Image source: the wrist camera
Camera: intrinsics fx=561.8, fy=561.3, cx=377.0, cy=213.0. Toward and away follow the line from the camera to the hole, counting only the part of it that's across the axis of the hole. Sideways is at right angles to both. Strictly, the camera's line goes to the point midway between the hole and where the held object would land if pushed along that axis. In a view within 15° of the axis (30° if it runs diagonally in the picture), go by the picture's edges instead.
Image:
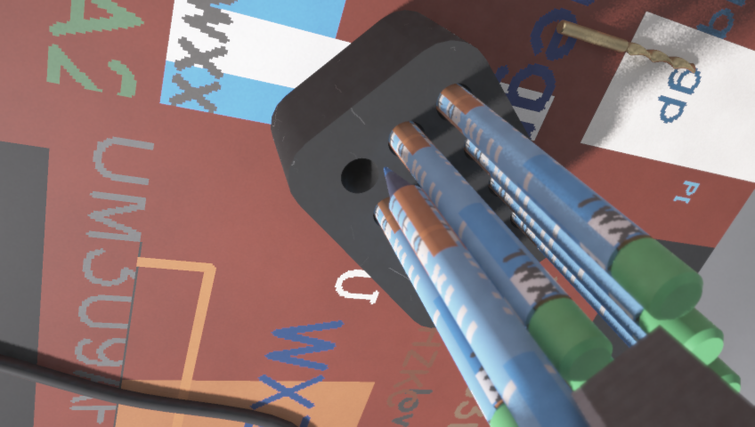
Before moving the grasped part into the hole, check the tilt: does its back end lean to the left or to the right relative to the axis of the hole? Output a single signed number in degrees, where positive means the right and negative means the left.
0
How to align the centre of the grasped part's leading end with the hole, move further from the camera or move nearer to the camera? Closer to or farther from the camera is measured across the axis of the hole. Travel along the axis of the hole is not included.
further
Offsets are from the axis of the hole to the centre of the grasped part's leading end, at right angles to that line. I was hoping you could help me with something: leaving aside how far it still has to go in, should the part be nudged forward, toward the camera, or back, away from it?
back
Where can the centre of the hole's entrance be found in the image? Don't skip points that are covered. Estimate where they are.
[360, 176]
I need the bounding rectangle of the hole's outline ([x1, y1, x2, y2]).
[340, 158, 378, 193]
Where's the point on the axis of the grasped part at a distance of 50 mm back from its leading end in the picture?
[473, 301]
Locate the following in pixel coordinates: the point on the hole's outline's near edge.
[350, 161]
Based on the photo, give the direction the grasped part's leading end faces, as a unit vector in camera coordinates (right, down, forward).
[-0.28, -0.51, 0.82]
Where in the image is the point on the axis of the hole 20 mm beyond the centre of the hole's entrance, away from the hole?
[382, 215]
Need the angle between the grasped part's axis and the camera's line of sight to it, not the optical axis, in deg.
32 degrees
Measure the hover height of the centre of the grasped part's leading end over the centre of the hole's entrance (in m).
0.009 m
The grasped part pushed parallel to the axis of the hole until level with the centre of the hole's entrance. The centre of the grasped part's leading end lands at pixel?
[374, 151]
